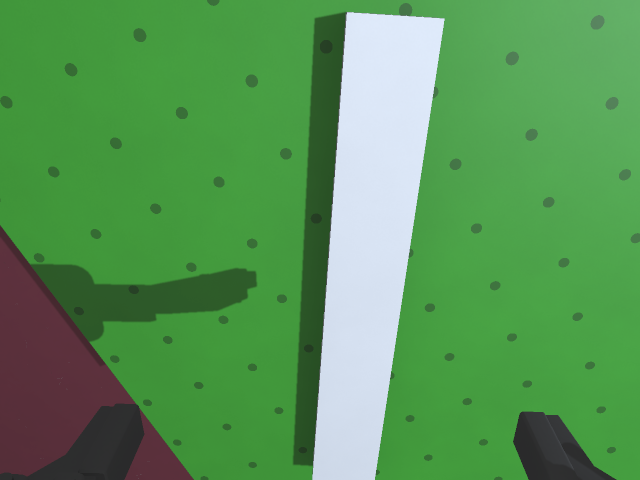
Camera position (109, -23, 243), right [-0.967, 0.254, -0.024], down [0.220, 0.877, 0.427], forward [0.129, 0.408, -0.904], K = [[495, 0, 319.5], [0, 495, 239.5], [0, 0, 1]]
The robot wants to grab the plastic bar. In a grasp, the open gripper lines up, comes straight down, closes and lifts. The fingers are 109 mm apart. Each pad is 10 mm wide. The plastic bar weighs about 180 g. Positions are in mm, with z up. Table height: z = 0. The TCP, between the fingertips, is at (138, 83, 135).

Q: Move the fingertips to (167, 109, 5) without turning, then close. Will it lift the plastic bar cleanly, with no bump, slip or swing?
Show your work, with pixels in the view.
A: Open fingertips: (193, 288) and (388, 291)
Their height above the table: 5 mm
Way in: a finger hits the plastic bar at (392, 294).
Answer: No

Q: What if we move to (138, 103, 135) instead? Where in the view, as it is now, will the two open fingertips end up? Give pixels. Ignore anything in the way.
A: (168, 467) and (521, 474)
